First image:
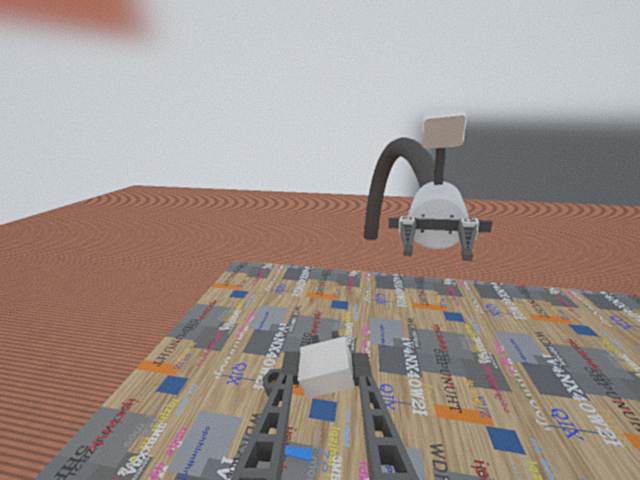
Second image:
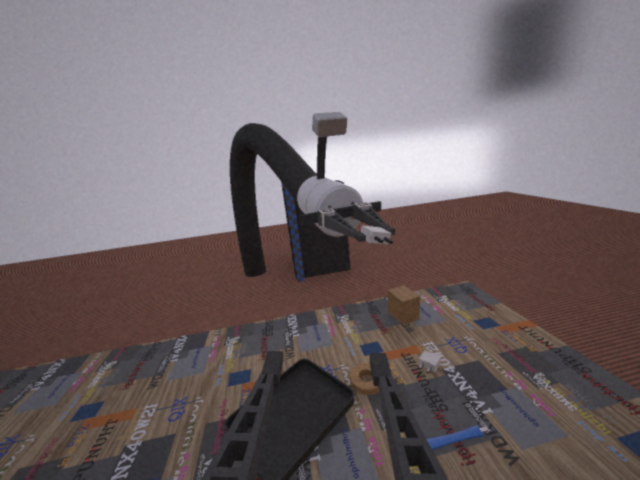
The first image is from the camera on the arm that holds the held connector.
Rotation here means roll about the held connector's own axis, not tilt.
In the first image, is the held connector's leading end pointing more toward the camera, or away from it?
Away

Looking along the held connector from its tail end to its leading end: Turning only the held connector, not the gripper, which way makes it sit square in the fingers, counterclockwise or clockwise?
Clockwise

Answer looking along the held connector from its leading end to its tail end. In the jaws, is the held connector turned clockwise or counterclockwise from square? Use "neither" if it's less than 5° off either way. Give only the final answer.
Clockwise

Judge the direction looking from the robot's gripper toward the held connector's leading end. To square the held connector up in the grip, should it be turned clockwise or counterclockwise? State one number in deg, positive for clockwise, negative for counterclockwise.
17
